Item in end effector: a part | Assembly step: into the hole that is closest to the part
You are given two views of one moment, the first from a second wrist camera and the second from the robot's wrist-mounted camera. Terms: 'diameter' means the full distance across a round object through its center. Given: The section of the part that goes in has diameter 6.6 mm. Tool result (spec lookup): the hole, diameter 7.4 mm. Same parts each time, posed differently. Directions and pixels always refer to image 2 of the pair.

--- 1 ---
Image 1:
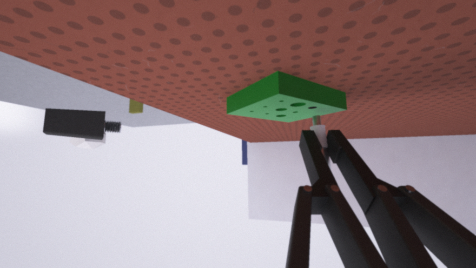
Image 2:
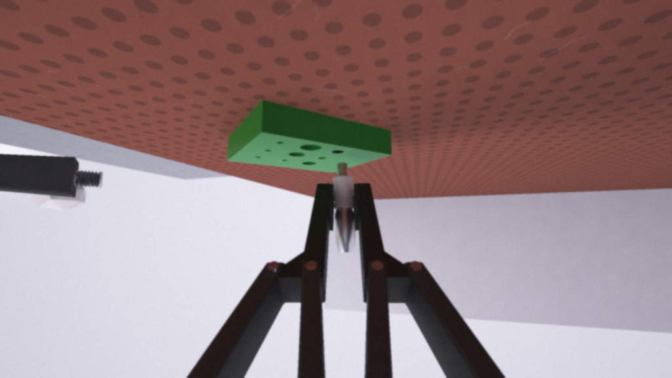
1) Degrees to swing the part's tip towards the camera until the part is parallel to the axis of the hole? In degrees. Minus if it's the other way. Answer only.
4

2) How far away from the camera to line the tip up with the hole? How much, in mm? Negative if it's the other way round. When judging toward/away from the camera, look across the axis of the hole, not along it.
0

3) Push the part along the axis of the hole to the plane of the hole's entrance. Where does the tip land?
[342, 151]

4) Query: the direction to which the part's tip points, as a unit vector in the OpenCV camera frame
[-0.04, -0.98, 0.21]

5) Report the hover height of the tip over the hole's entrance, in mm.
8

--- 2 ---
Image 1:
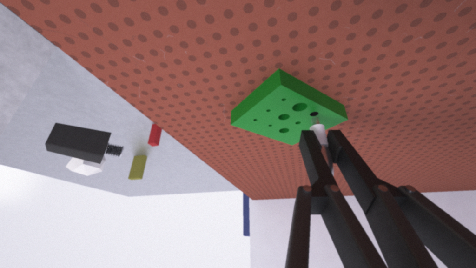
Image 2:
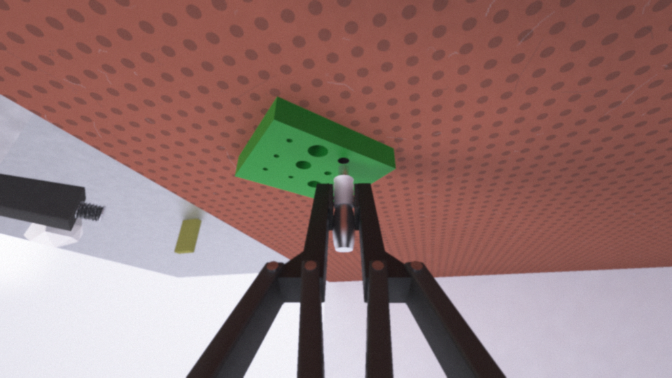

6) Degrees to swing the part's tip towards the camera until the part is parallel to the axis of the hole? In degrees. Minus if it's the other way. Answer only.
0

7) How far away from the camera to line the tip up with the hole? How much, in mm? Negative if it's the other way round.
0

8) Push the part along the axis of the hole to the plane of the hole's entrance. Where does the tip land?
[343, 160]

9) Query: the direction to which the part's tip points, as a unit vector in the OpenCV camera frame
[0.01, -0.88, 0.47]

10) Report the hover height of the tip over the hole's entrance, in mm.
5

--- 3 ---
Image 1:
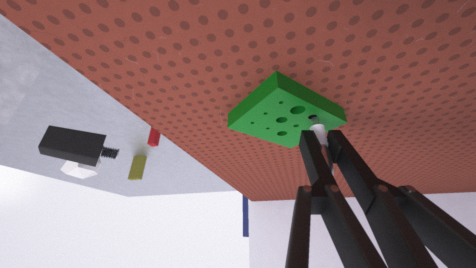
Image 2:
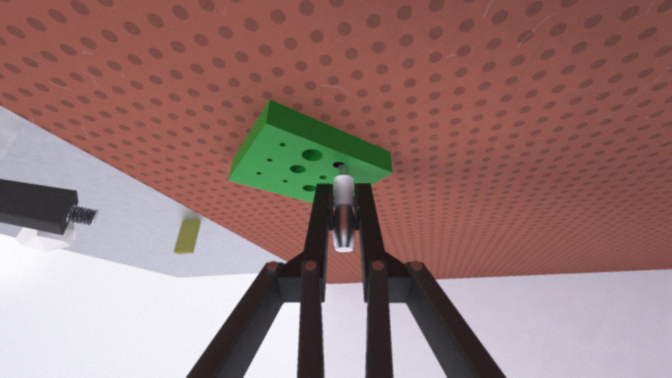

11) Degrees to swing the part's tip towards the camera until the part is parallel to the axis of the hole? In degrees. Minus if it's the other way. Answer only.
0

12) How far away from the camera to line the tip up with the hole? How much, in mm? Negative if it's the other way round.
-3

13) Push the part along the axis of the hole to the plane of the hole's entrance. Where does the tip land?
[343, 167]

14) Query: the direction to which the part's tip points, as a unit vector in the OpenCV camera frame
[0.01, -0.88, 0.47]

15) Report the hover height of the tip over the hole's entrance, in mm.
0

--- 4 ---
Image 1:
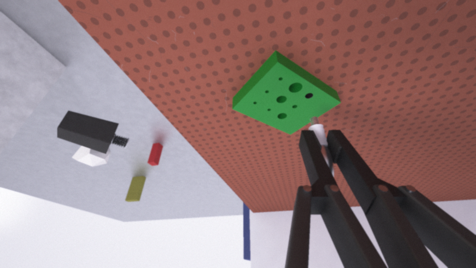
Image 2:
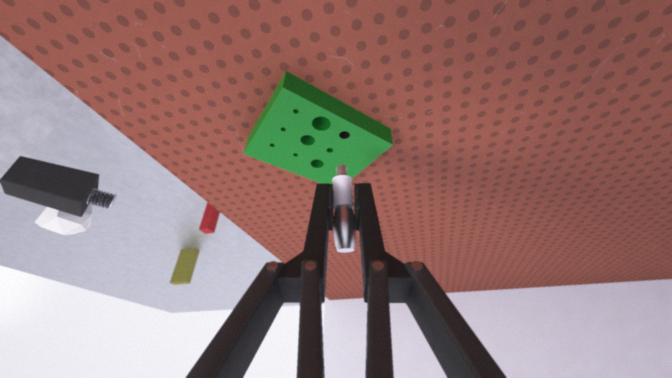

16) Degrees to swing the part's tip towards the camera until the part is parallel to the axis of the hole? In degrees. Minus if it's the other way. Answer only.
-9

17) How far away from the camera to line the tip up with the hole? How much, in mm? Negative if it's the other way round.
2

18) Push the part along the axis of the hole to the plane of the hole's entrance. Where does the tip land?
[341, 132]

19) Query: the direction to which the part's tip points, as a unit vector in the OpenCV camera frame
[-0.04, -0.90, 0.44]

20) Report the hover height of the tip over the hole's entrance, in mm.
30

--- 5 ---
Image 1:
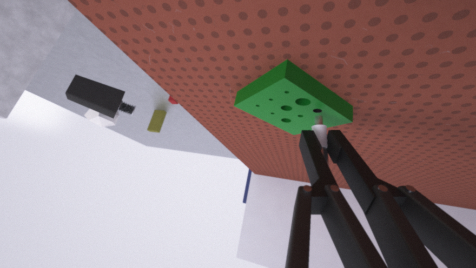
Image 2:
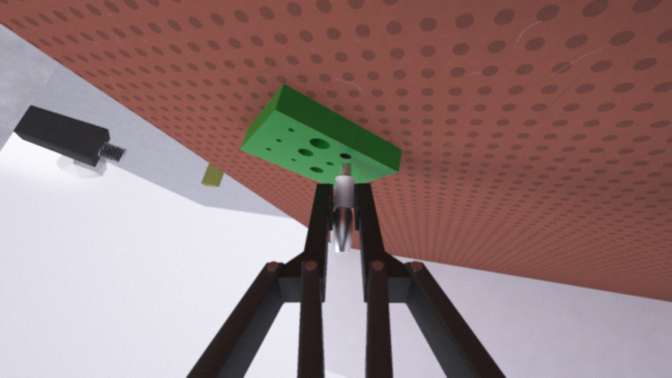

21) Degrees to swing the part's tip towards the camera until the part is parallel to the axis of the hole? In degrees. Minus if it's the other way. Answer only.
-4

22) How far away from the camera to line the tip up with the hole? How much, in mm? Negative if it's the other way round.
0

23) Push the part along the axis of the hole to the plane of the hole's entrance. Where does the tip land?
[347, 156]

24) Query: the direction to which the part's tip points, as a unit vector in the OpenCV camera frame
[0.07, -0.96, 0.25]

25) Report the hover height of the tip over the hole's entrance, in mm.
5

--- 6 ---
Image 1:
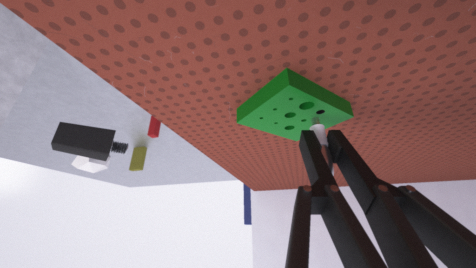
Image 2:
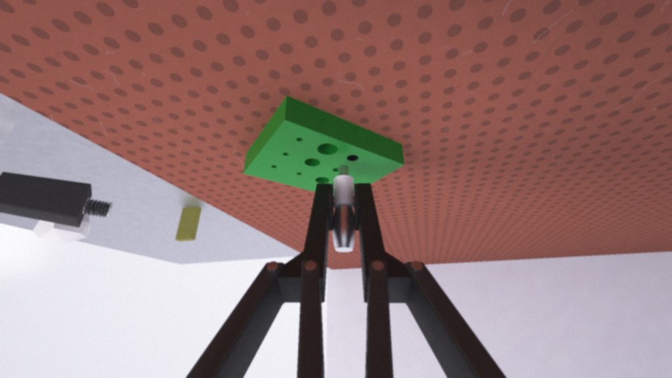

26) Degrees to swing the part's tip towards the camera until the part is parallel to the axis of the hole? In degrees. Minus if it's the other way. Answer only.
3

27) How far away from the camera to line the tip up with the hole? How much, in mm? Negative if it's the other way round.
0

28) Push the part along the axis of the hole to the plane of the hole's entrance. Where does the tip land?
[343, 158]

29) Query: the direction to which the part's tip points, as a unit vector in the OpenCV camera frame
[0.01, -0.88, 0.47]

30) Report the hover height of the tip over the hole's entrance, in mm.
7
